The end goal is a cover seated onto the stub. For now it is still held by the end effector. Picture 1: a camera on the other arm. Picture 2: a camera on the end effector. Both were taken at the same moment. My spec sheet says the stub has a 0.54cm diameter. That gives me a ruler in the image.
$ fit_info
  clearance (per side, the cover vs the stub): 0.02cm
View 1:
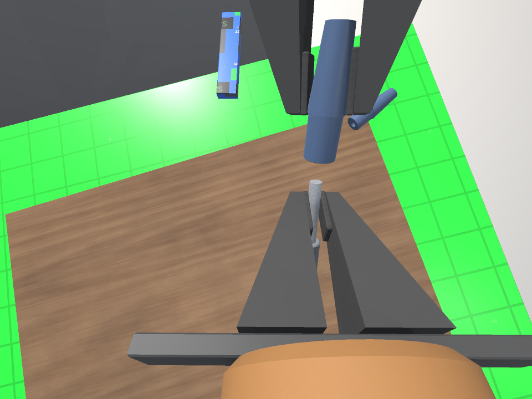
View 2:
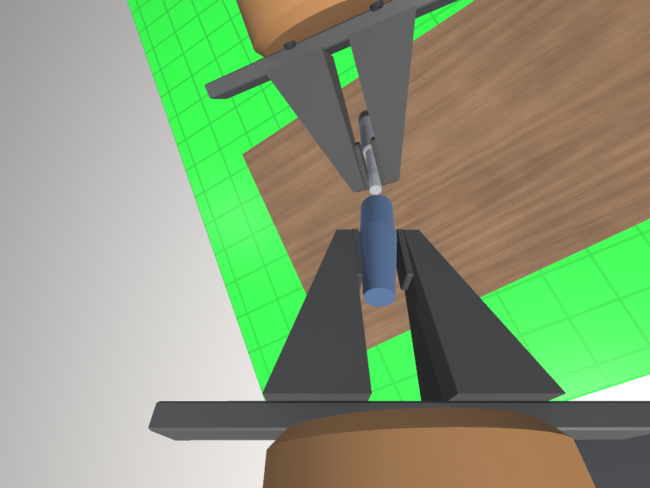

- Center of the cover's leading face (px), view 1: (319, 158)
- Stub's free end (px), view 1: (315, 181)
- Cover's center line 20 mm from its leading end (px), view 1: (326, 108)
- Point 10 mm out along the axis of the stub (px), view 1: (318, 159)
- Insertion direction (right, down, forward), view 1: [0.00, 0.90, 0.43]
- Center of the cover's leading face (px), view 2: (376, 207)
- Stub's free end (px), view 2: (375, 190)
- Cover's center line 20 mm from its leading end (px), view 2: (377, 239)
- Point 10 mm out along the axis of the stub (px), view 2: (377, 204)
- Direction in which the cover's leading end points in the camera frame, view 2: [0.11, -0.69, 0.71]
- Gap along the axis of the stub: 10 mm
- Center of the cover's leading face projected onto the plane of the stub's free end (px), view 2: (374, 192)
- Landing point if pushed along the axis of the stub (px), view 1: (316, 180)
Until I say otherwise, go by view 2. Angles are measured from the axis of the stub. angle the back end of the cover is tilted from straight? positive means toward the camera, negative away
+4°
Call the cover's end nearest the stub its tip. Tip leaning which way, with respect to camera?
Away from the camera.
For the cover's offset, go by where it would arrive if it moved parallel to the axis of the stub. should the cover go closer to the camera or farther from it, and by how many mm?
closer to the camera, 1 mm
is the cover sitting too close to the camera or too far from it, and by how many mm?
too far from the camera, 1 mm
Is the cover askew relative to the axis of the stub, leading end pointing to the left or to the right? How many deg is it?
3° right
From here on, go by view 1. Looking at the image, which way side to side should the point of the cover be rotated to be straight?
Right
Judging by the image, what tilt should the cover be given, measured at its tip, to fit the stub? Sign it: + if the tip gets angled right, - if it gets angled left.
3°
